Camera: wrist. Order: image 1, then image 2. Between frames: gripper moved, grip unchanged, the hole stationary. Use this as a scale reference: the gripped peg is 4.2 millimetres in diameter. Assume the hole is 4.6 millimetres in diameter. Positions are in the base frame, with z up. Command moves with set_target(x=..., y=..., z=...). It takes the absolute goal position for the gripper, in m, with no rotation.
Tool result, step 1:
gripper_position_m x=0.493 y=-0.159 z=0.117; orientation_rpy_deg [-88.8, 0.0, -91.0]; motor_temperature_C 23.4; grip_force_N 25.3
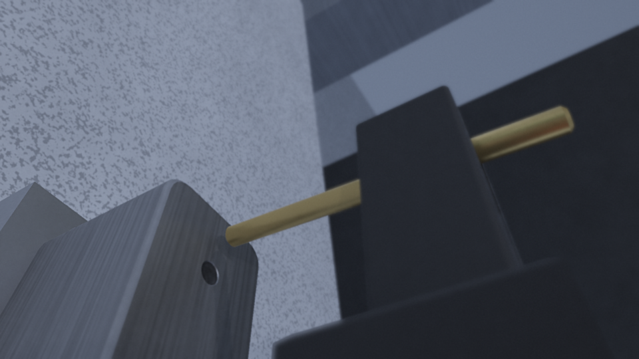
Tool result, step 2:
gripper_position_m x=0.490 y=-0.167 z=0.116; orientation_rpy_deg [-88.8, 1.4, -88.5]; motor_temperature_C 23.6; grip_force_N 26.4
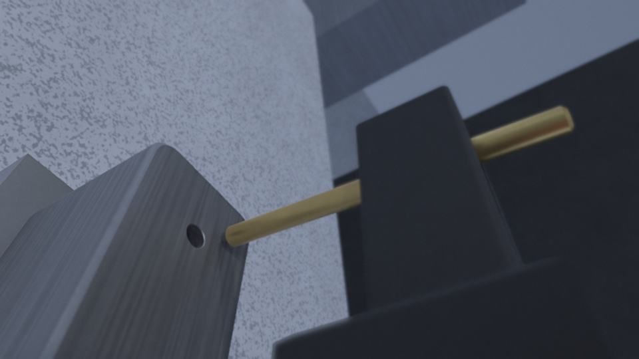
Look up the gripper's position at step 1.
x=0.493 y=-0.159 z=0.117
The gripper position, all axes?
x=0.490 y=-0.167 z=0.116
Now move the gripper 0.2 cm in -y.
set_target(x=0.490, y=-0.169, z=0.116)
